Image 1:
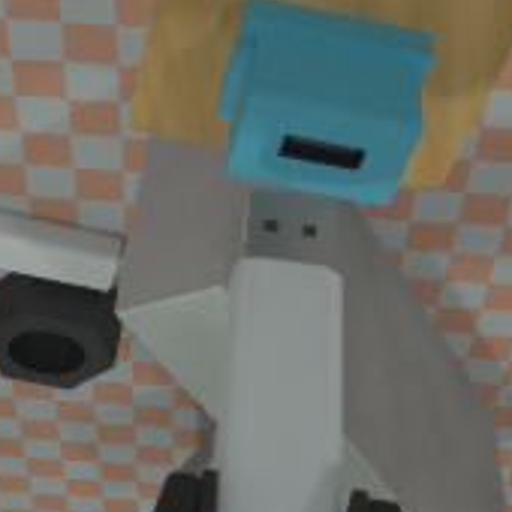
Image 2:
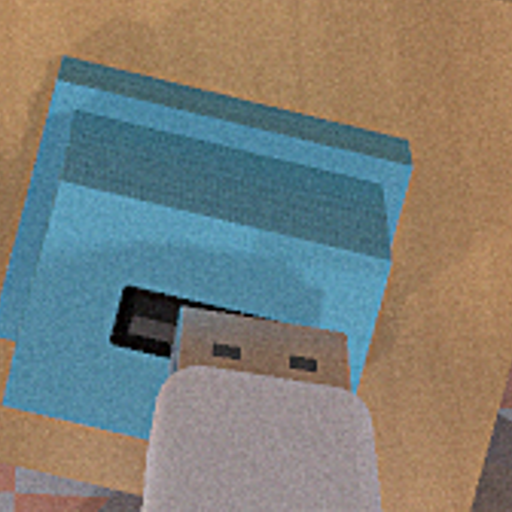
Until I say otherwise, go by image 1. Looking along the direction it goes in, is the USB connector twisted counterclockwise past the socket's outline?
Yes.

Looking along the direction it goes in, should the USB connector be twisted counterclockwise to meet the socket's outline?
No.

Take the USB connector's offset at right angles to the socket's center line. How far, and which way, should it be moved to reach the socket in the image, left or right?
5 mm right

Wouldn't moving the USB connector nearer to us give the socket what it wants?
Yes
